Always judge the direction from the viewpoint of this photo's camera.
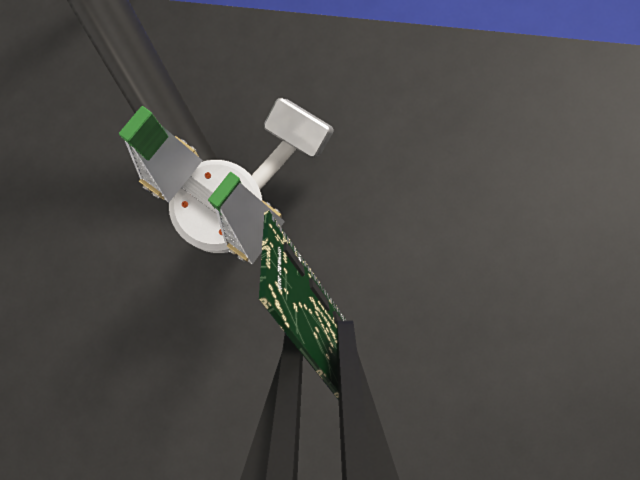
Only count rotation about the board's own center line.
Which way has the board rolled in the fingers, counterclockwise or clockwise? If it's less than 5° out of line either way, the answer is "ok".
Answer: Counterclockwise
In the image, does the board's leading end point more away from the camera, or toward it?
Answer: Away
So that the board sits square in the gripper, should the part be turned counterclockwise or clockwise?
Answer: Clockwise
